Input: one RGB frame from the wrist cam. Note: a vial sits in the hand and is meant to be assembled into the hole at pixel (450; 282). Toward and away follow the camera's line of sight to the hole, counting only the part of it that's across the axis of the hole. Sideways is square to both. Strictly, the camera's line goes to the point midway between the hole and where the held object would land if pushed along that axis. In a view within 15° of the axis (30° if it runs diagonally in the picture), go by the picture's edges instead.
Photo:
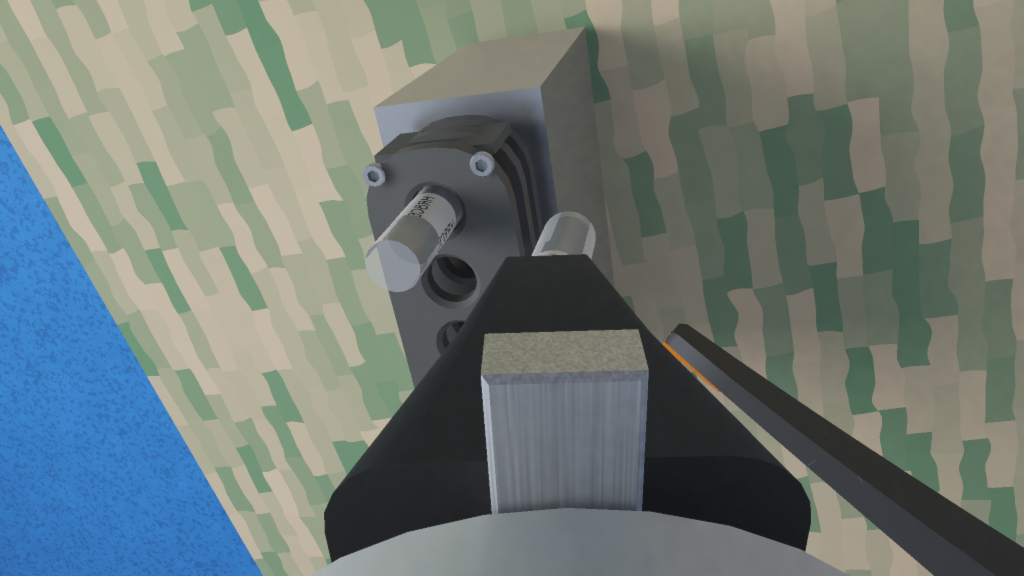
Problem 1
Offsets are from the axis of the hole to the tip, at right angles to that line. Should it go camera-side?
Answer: No.

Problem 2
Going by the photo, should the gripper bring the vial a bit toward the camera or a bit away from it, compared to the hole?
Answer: A bit away from the camera, 33.0 mm.

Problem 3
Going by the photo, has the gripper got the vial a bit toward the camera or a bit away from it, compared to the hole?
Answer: A bit toward the camera, 33.0 mm.

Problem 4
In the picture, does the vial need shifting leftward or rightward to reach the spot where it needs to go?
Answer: It needs shifting leftward.

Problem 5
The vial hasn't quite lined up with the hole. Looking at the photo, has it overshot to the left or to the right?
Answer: It has overshot to the right.

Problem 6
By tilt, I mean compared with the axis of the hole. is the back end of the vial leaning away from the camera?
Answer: no
